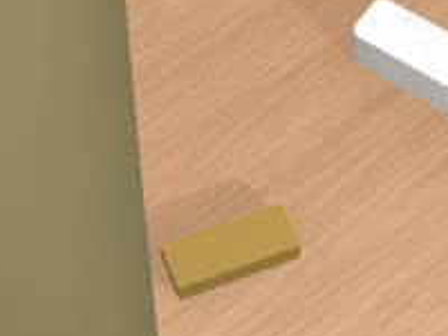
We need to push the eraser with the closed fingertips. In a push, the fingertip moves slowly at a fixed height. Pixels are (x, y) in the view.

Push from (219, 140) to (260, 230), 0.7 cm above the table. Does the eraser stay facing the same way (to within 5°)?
No.
